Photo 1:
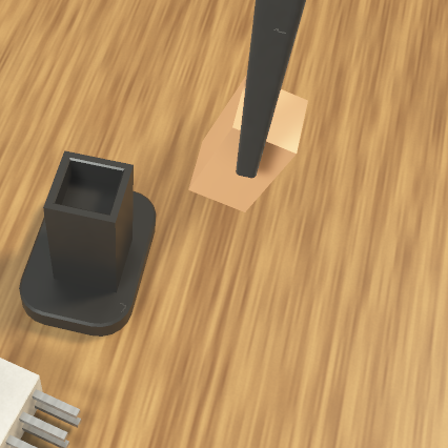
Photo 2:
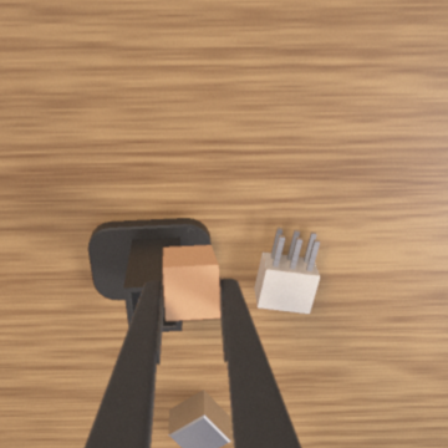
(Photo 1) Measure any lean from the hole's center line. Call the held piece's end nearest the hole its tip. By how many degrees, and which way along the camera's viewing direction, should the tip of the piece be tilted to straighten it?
6° toward the camera

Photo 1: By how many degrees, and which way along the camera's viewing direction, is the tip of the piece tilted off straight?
6° away from the camera

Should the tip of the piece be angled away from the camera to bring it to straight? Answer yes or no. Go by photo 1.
no

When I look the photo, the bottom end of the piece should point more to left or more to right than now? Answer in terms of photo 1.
right

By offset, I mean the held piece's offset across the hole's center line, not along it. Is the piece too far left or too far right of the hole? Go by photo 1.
right

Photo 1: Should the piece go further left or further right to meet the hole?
left

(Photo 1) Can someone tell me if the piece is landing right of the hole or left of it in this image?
It's landing right of it.

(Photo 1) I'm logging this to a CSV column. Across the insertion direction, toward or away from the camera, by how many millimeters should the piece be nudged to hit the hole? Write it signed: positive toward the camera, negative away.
-24.1
